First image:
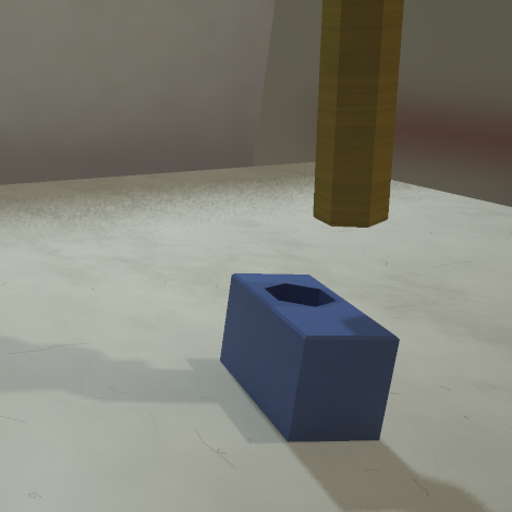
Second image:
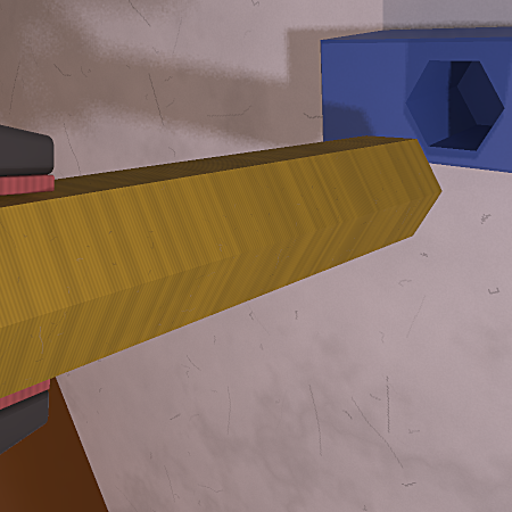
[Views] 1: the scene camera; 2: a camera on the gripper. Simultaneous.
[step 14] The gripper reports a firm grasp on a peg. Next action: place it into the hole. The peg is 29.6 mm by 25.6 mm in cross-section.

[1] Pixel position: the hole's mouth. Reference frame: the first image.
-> (299, 294)
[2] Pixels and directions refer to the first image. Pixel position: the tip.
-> (349, 219)
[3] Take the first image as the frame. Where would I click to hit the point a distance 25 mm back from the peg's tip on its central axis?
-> (353, 160)
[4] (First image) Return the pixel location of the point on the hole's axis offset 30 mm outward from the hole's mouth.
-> (310, 226)
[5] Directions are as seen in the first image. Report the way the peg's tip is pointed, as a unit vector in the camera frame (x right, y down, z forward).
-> [0.05, 0.95, 0.30]
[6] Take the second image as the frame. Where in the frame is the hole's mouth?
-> (452, 105)
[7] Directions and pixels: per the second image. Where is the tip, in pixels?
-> (390, 184)
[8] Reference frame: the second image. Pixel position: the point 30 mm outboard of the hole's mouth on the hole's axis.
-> (403, 123)
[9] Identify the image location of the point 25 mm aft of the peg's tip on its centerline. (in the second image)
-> (340, 197)
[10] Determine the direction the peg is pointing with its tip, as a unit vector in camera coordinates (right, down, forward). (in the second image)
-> [0.68, -0.13, 0.72]
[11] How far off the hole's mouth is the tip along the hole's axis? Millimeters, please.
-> 34.1 mm
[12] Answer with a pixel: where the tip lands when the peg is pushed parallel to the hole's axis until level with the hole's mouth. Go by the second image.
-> (446, 157)
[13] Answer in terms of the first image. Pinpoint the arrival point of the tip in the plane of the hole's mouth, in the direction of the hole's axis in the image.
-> (336, 296)
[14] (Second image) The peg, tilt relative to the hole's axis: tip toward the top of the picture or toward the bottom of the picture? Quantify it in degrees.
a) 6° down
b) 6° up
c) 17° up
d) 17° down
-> a
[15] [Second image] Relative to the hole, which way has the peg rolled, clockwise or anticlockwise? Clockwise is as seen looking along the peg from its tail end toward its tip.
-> Anticlockwise
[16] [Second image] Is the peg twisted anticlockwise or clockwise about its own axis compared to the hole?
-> Anticlockwise
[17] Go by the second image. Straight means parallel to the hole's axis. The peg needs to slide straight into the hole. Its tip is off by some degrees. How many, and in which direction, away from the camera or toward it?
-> 3 degrees, away from the camera.
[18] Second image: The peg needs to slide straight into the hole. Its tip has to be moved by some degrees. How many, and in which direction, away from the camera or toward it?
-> 3 degrees, toward the camera.
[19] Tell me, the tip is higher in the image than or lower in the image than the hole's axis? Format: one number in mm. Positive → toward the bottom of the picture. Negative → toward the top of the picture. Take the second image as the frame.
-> 13.6
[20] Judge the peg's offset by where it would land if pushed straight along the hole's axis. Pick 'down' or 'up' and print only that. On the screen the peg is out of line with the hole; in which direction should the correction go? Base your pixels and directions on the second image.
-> up
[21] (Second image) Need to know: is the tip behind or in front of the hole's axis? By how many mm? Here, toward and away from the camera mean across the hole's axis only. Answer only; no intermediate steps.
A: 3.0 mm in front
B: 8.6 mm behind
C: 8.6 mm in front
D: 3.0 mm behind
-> B
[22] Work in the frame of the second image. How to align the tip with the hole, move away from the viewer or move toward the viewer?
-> Toward
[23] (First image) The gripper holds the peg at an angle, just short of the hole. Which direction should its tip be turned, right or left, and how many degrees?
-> Left, 6 degrees
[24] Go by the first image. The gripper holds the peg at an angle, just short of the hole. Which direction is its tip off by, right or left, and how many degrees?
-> Right, 6 degrees
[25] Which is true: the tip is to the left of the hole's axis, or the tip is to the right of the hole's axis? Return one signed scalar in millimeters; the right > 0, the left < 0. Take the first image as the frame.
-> 14.8
